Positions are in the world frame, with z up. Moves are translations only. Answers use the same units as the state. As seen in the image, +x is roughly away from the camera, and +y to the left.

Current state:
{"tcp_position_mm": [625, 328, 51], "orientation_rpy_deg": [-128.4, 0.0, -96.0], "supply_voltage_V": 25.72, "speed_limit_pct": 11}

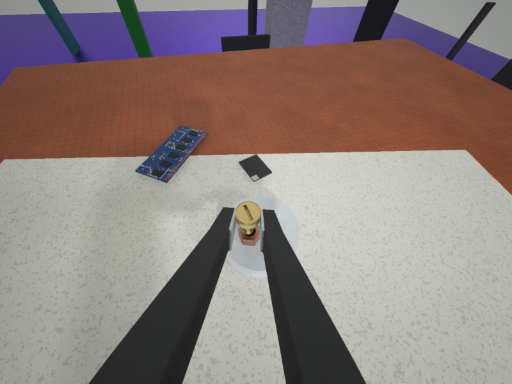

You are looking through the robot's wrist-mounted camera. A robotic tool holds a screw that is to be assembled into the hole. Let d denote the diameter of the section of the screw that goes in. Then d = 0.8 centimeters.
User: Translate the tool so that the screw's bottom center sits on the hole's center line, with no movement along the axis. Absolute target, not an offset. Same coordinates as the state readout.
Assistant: [625, 327, 51]
